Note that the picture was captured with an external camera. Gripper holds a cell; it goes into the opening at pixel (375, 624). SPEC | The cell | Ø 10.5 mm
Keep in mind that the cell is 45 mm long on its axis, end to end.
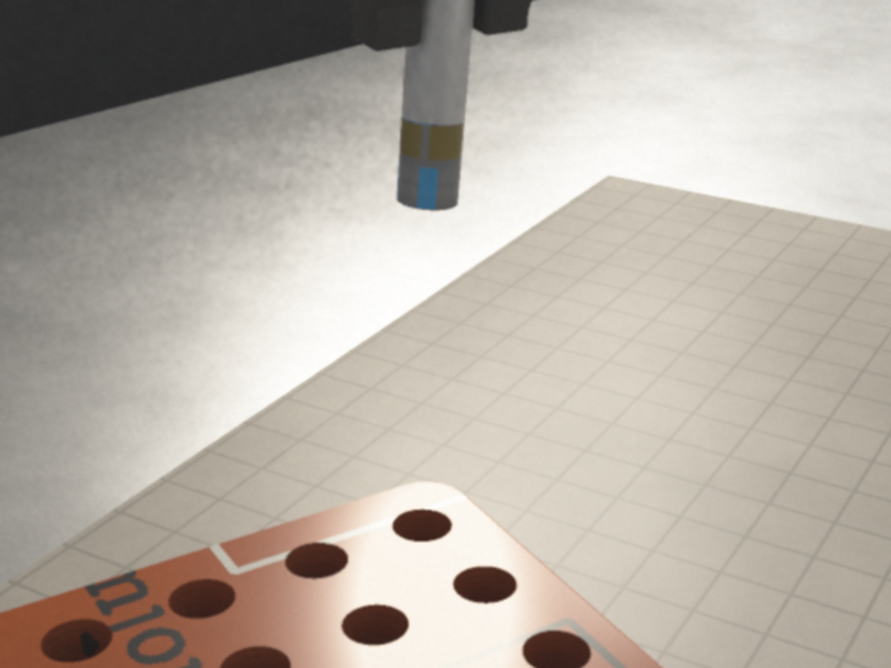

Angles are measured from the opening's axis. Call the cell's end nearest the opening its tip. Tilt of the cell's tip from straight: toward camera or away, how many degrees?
Toward, 5.9°

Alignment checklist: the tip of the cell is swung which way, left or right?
left

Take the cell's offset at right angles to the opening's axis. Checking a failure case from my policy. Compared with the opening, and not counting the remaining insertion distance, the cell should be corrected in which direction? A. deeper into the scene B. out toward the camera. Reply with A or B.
B

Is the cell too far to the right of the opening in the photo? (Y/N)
Y
